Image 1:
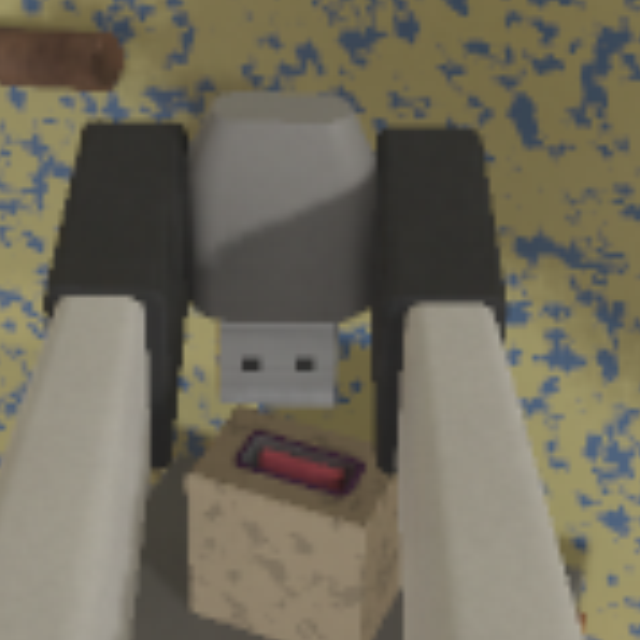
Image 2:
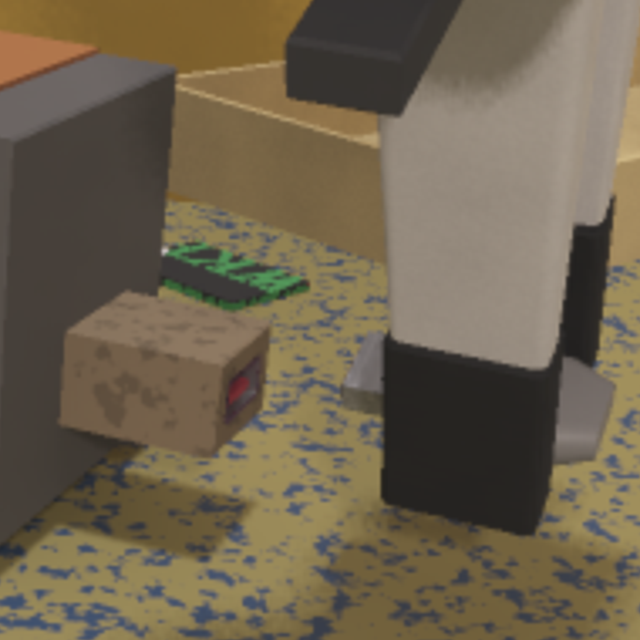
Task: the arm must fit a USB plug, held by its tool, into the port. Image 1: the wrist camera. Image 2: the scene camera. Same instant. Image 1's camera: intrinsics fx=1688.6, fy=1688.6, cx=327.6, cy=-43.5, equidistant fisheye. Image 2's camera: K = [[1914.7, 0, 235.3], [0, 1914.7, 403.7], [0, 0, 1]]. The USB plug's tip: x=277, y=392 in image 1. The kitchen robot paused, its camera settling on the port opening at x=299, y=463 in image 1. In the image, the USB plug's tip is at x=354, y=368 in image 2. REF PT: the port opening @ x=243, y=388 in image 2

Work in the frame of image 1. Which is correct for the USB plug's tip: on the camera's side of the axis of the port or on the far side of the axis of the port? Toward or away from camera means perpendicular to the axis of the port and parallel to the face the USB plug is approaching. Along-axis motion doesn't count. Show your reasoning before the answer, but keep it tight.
Image 1: leading end at x=277, y=392, port at x=299, y=463
Image 2: leading end at x=354, y=368, port at x=243, y=388
Let g be the gap along the axis, d the offset away from image 1's camera, and s the offset to the right in image 1
s ≈ -2.5 mm
In image 1 it looks 7.4 mm out along the axis: 0.73 g + 0.68 d + 0.01 s = 7.4
In image 2 it looks -5.9 mm across the axis (down is positive): 0.71 d + 0.7 s = -5.9
Solving: g = 15.6 mm, d = -5.8 mm
Final answer: Camera's side

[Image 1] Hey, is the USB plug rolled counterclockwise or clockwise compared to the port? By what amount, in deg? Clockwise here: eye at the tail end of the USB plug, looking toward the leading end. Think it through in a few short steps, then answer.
Across its leading end, its midline runs from x=219, y=390 to x=335, y=393
Matched to the port, that would run from x=225, y=377 to x=331, y=407
So it's rolled about 22° counterclockwise
Final answer: Counterclockwise, 22 degrees

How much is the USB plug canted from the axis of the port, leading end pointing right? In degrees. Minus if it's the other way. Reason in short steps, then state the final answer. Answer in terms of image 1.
Leading end at x=277, y=392
30 mm back along its center line: x=281, y=148
If it were straight, that would be at x=281, y=148
The difference has a component of 0.0 px left
At about 10.66 px/mm, that's 0.0 / 10.66 = 0.0 mm
Its tail end leans asin(0.0 / 30) = 0° that way
Final answer: 0
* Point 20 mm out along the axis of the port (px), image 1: x=302, y=324
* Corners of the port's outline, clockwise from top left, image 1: x=257, y=434, x=359, y=464, x=343, y=493, x=239, y=461
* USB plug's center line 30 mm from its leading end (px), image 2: x=570, y=414
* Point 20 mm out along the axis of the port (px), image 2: x=380, y=418
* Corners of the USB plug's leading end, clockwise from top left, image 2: x=367, y=329, x=367, y=353, x=340, y=409, x=340, y=384
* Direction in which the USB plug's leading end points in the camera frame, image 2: [-0.94, -0.21, 0.28]
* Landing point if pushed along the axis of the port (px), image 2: x=247, y=346
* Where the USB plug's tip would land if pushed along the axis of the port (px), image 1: x=276, y=498
